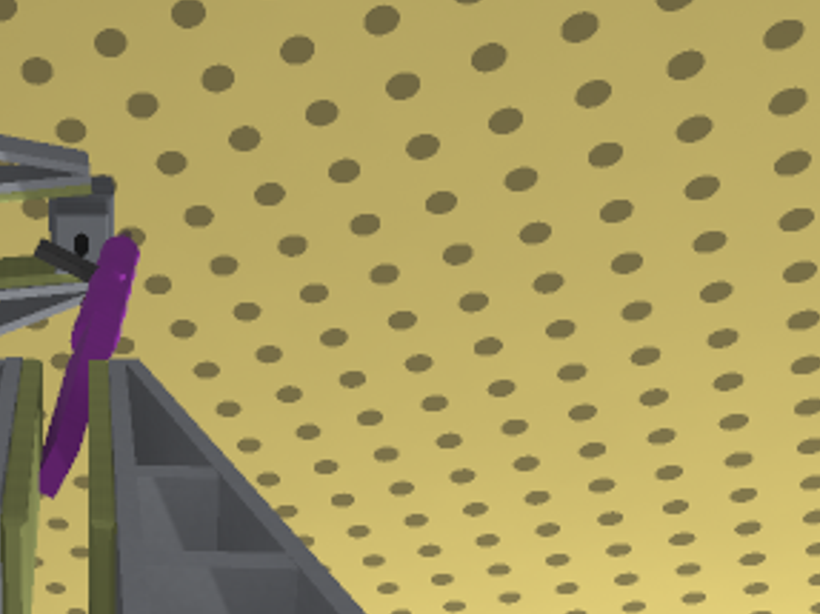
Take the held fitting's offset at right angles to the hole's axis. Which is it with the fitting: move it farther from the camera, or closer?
Move it farther from the camera, 4.5 mm.

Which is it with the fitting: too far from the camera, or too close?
Too close to the camera, 4.5 mm.

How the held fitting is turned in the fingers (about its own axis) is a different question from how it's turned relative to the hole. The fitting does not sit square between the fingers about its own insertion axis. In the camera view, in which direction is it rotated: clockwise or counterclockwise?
Clockwise

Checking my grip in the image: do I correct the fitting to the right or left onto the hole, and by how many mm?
Left, 8.0 mm

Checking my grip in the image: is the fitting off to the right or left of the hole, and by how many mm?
Right, 8.0 mm

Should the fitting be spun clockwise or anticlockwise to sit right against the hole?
anticlockwise

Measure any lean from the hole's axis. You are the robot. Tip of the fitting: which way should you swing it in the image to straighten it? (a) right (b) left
b

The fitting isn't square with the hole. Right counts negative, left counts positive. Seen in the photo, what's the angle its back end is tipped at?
8°
